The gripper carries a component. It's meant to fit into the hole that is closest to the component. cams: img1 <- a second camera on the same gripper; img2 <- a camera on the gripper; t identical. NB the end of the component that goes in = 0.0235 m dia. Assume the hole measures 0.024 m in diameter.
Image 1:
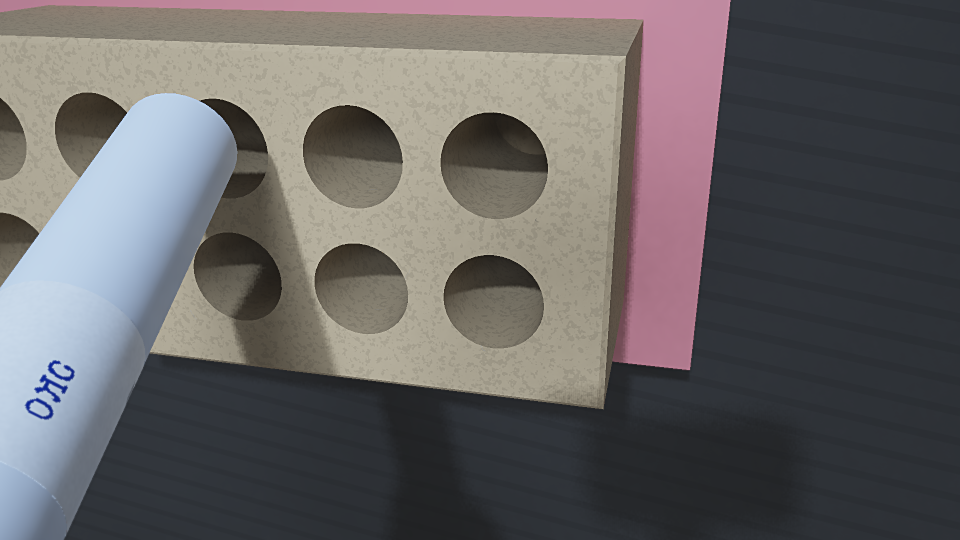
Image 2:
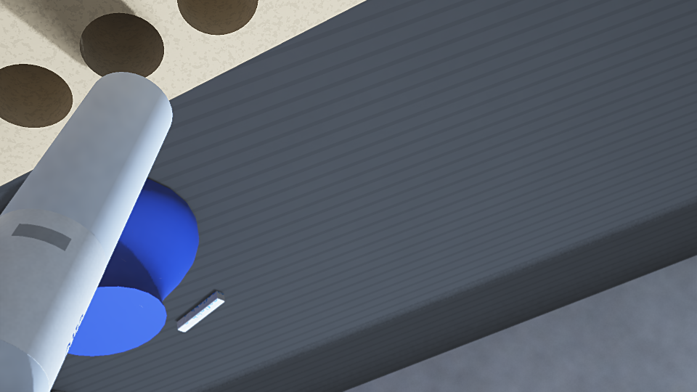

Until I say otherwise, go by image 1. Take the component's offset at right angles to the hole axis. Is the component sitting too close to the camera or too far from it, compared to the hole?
Too close
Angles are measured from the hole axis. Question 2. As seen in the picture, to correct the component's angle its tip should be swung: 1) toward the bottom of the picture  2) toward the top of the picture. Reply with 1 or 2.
1
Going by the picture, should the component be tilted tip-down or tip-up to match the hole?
tip-down
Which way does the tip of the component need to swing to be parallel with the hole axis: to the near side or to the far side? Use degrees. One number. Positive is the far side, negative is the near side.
-5
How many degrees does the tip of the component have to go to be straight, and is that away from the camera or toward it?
5°, toward the camera
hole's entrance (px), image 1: (220, 149)
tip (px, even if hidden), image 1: (181, 142)
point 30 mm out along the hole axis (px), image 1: (145, 187)
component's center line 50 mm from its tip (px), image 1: (92, 294)
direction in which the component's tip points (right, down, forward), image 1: [0.01, -0.62, 0.79]
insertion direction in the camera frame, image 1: [0.23, -0.38, 0.89]
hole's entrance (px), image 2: (122, 49)
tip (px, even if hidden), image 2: (132, 107)
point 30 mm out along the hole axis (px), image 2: (127, 109)
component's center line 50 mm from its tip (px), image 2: (68, 218)
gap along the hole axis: 19.4 mm
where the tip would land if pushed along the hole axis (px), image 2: (128, 69)
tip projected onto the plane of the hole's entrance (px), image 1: (227, 121)
